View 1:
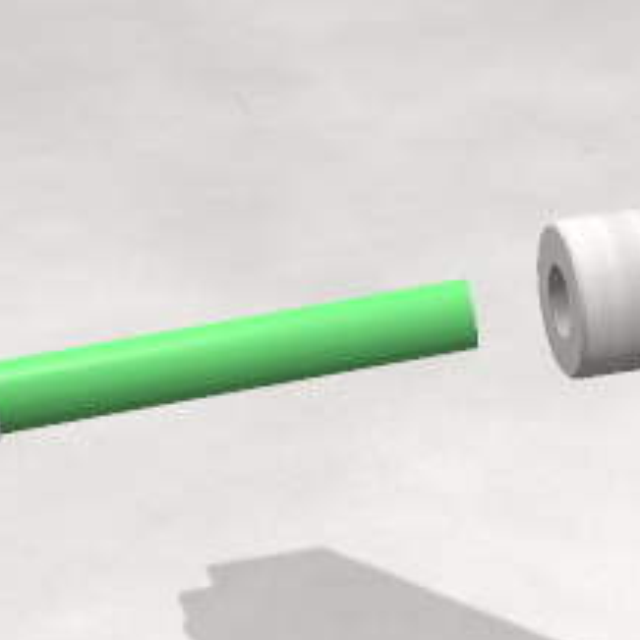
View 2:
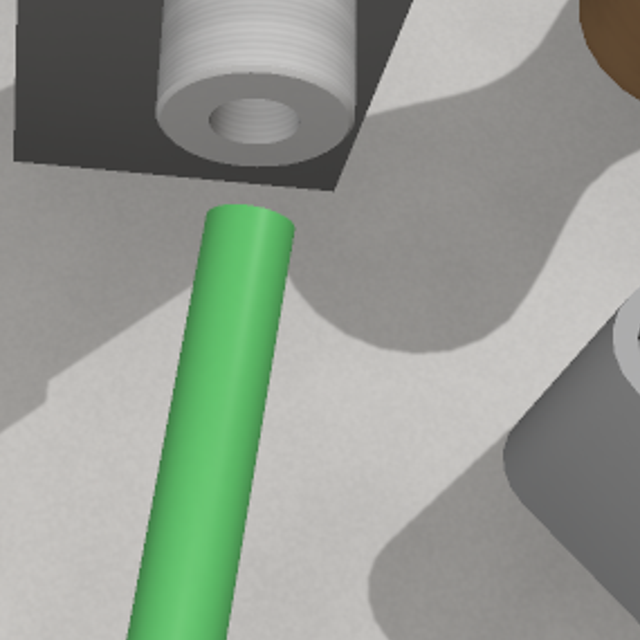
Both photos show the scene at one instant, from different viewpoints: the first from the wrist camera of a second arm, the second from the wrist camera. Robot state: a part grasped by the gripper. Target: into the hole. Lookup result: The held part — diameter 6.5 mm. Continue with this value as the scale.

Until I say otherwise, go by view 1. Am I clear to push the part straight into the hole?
No. Swing the part's rear end 8° toward the viewer, pivoting on its tip. Then guide it straight in.
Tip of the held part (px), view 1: [471, 313]
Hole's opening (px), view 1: [559, 300]
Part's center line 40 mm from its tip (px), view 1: [34, 391]
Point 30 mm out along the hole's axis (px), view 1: [241, 346]
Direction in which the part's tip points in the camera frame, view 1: [0.97, -0.17, 0.16]
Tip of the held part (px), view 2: [250, 222]
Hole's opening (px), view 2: [254, 121]
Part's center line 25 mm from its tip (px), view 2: [190, 559]
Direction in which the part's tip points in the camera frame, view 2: [0.21, -0.92, 0.34]
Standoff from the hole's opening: 8.5 mm
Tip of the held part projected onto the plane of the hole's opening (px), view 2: [254, 121]
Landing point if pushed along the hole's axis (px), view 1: [559, 300]
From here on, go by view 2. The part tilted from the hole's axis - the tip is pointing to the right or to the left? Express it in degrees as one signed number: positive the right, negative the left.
7
